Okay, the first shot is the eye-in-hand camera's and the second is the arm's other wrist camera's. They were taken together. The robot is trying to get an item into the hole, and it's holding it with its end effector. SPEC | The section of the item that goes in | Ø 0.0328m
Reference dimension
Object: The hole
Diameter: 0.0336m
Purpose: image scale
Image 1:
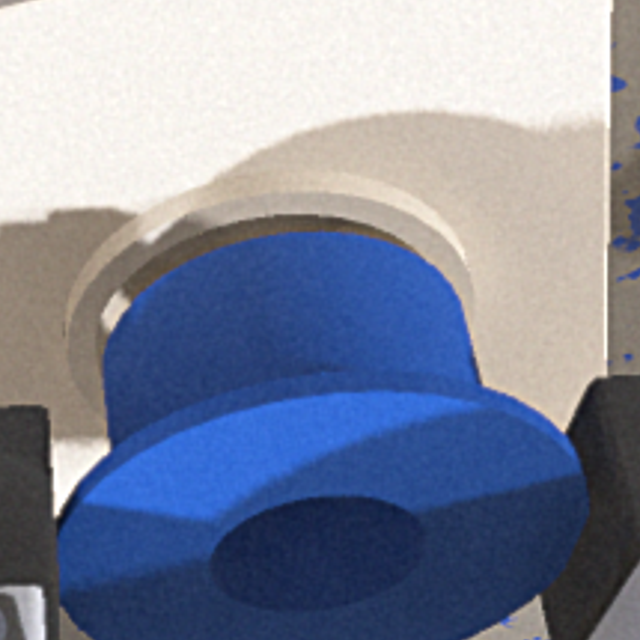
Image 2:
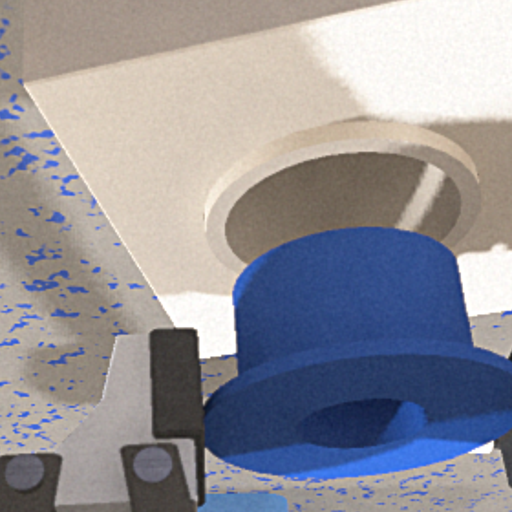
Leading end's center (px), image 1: (282, 357)
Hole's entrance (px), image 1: (269, 338)
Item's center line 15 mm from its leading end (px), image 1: (306, 494)
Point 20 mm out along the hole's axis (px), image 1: (298, 510)
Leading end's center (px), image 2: (344, 288)
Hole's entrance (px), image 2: (342, 223)
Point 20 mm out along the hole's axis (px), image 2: (358, 349)
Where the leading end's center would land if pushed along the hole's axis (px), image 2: (339, 245)
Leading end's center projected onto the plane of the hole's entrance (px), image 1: (272, 296)
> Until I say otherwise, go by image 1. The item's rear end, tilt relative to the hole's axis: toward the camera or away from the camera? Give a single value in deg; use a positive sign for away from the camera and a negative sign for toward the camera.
0.5
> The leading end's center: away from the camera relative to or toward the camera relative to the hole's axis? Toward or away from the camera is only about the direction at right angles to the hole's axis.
Toward
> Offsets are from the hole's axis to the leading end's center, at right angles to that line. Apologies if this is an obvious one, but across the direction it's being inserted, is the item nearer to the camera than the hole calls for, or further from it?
nearer
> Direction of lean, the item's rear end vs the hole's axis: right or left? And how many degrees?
0.1° right
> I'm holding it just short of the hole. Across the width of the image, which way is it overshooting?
To the right.
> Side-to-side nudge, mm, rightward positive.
-1 mm
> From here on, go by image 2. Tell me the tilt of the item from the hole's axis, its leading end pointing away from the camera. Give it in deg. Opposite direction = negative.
0.5
